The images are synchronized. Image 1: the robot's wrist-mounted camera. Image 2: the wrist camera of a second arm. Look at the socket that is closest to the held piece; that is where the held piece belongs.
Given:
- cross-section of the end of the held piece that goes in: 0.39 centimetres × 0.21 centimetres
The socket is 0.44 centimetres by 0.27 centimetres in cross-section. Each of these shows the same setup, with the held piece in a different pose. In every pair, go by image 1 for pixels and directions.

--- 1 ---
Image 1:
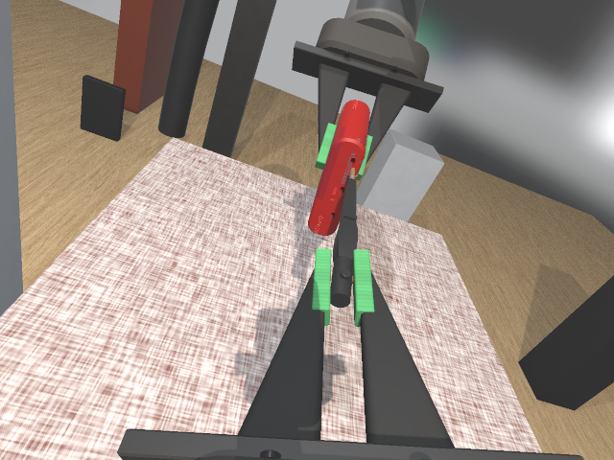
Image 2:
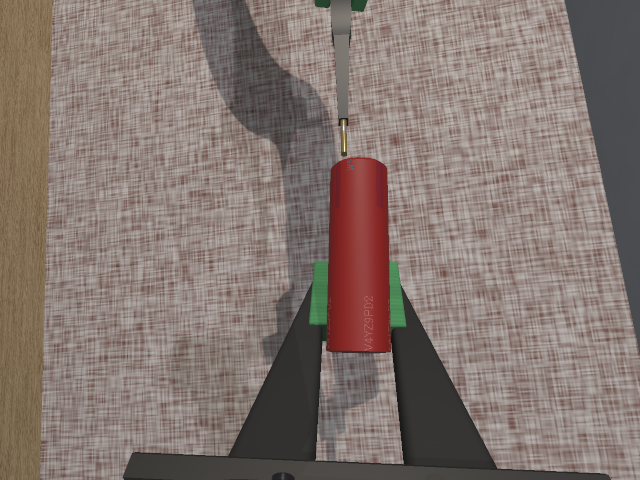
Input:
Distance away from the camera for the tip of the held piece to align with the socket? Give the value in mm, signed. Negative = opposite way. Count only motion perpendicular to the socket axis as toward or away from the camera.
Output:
-1
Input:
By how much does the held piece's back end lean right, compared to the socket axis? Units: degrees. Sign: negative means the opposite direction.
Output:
1.9
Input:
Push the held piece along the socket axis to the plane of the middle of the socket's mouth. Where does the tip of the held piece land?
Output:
(353, 163)

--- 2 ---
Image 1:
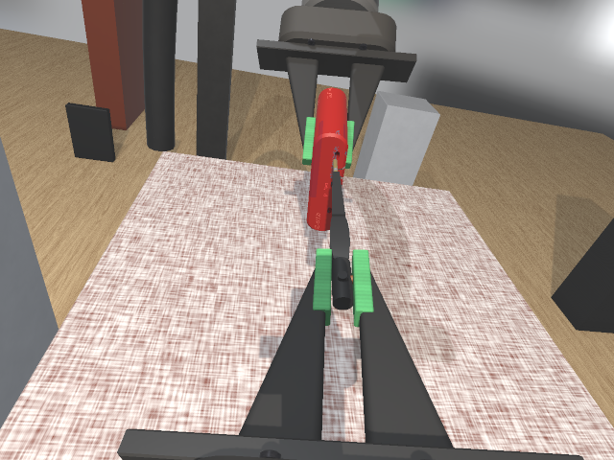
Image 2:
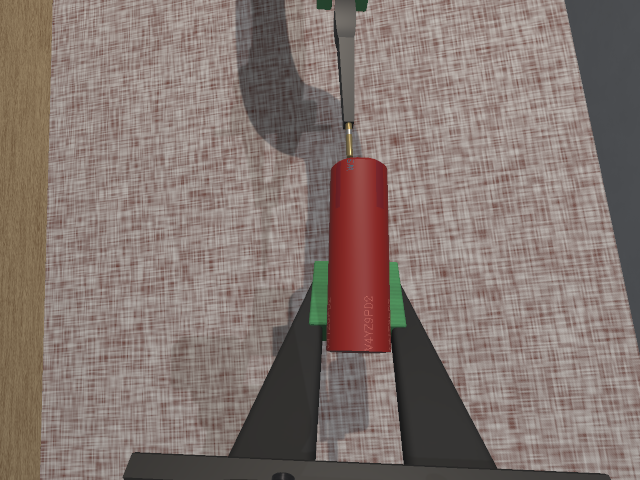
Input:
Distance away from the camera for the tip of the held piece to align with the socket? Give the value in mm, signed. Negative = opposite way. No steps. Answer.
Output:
-1
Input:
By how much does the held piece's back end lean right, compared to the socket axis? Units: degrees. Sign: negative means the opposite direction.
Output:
2.4
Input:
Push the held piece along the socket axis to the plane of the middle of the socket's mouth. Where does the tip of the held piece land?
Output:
(335, 156)

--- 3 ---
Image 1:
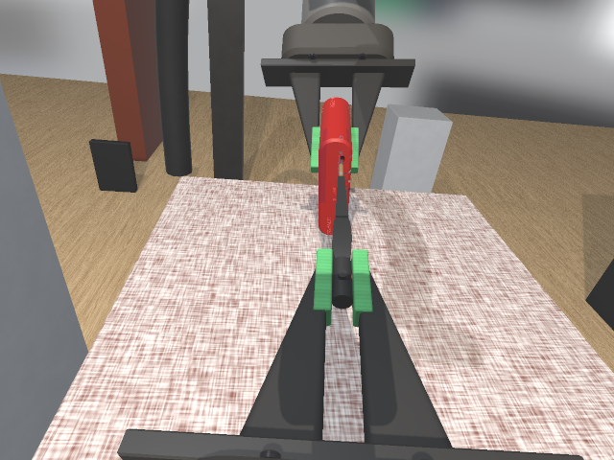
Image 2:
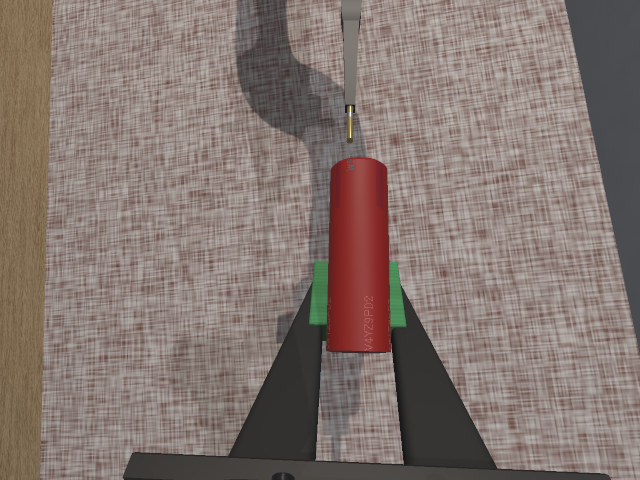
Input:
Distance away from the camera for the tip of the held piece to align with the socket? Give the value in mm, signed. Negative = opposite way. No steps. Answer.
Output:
2
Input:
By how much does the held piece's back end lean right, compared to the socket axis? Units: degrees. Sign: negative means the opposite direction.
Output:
0.0
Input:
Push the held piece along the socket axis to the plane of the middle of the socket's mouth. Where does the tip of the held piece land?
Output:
(340, 156)
